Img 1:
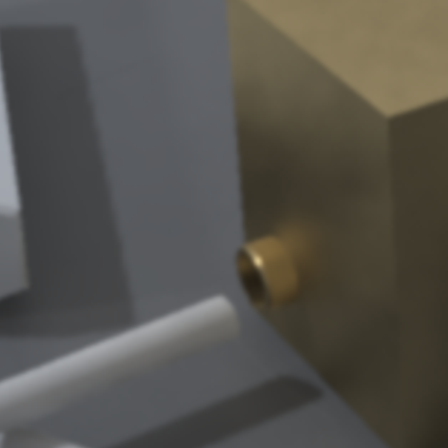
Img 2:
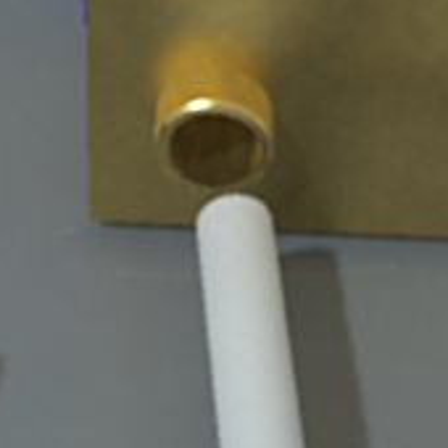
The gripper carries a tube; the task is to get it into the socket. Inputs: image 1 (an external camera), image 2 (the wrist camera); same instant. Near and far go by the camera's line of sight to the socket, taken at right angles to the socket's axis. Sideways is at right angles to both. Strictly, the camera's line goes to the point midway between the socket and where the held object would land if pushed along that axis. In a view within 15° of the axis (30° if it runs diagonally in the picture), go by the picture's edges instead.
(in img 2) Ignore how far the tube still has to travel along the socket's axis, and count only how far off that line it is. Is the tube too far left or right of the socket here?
right
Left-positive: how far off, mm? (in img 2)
-2 mm
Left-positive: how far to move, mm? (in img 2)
2 mm
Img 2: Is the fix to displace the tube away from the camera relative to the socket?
No
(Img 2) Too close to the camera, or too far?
Too far.
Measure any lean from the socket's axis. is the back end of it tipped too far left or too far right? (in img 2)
right
